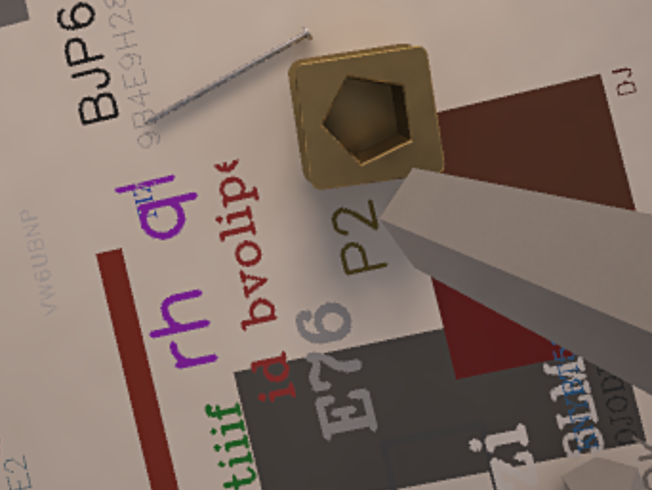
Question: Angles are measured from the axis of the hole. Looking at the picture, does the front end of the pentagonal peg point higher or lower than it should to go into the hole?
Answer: lower
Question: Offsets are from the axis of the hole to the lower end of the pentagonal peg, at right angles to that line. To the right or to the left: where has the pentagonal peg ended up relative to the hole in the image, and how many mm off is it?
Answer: To the right, 7.9 mm
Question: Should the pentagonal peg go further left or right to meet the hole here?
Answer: left
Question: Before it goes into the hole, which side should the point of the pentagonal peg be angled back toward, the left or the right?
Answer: It should be angled back toward the right.
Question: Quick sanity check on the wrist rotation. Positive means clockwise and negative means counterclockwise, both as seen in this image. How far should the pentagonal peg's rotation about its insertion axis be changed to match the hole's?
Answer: -8°
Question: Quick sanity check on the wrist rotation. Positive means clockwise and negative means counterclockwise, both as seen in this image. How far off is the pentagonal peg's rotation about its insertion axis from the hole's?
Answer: 8°
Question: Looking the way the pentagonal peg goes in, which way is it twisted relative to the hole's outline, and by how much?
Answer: Clockwise, 8°
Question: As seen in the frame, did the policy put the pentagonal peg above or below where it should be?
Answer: Below
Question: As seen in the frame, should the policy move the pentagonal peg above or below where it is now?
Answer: Above
